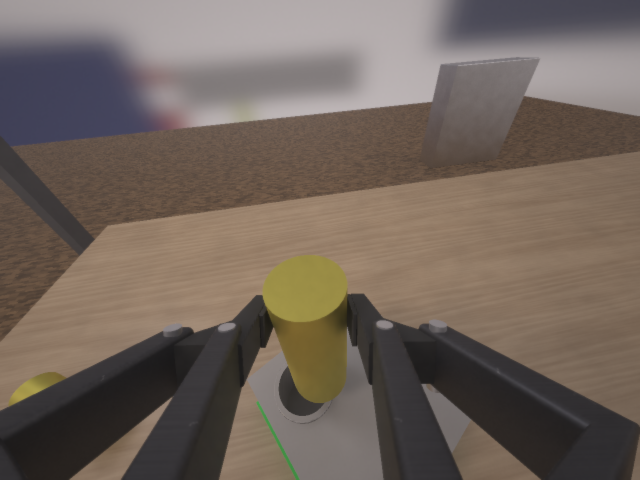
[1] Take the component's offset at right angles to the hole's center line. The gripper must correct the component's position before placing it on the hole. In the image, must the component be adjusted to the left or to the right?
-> To the left

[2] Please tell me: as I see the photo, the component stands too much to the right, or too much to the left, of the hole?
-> Too much to the right

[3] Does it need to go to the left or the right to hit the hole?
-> left
